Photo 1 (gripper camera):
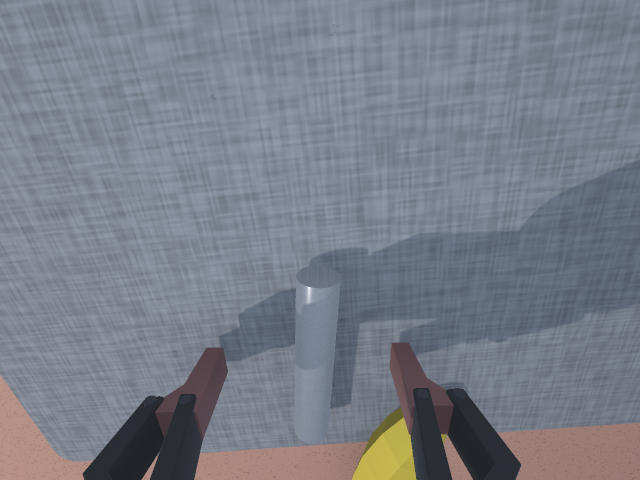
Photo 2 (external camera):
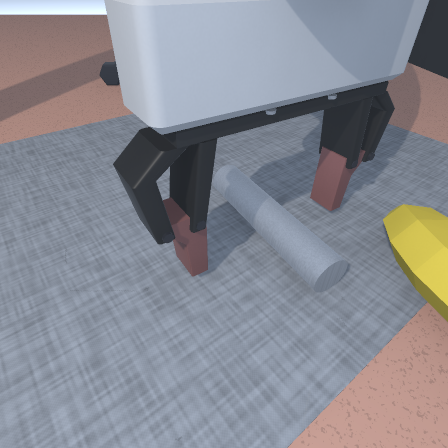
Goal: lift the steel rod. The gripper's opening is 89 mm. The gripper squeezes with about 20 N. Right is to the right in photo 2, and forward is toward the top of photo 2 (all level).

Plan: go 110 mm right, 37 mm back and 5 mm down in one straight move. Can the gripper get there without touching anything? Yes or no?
No
